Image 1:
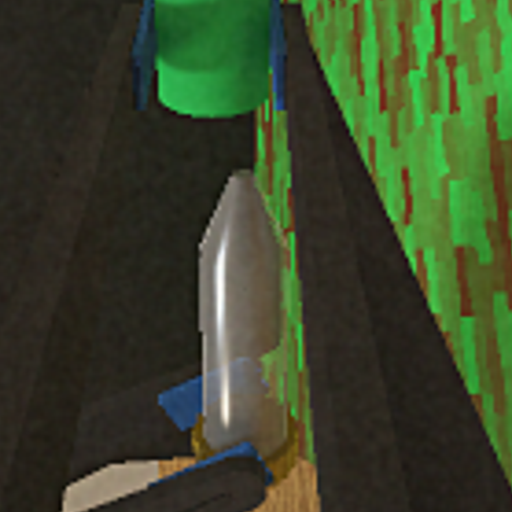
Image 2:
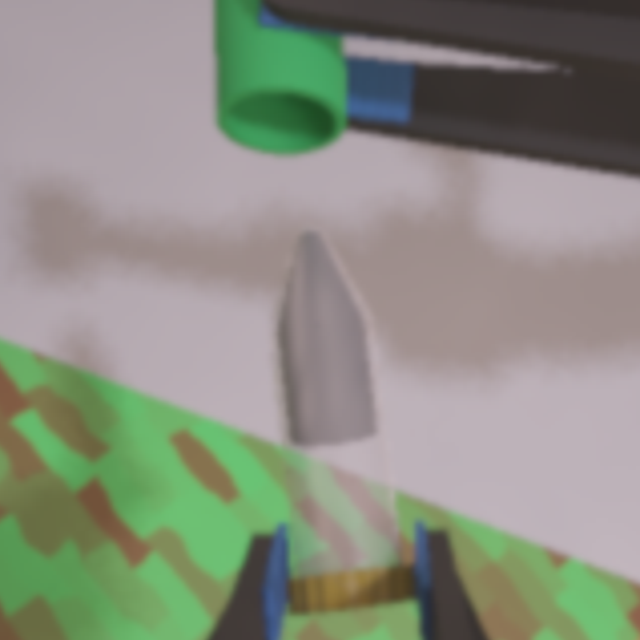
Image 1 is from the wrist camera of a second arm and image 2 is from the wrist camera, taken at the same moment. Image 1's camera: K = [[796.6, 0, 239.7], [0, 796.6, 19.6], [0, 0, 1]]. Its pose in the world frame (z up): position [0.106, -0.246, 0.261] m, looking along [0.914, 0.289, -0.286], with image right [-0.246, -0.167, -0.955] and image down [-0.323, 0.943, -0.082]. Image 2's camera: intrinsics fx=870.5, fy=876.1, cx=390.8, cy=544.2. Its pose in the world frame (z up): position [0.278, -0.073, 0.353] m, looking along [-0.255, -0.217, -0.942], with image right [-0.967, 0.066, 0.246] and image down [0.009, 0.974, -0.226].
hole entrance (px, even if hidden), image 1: (214, 91)
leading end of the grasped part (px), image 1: (243, 174)
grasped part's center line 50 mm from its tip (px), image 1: (245, 376)
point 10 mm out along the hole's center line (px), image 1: (215, 134)
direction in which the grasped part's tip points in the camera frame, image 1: [-0.01, -0.97, -0.24]
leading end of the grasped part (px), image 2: (309, 231)
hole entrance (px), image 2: (281, 123)
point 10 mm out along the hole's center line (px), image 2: (282, 178)
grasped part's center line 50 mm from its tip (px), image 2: (341, 497)
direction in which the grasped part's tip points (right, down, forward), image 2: [-0.12, -0.99, 0.04]
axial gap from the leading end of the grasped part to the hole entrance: 17.3 mm
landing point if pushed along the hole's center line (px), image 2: (307, 140)
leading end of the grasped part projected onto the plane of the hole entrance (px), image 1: (243, 100)
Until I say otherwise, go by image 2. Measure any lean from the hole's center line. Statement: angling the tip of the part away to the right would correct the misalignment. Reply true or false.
true
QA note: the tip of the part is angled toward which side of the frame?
Left
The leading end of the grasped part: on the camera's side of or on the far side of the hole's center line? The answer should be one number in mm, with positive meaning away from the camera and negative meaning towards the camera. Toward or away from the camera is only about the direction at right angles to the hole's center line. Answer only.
5.7
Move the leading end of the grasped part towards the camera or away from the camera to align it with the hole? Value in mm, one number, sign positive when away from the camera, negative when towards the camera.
-5.7
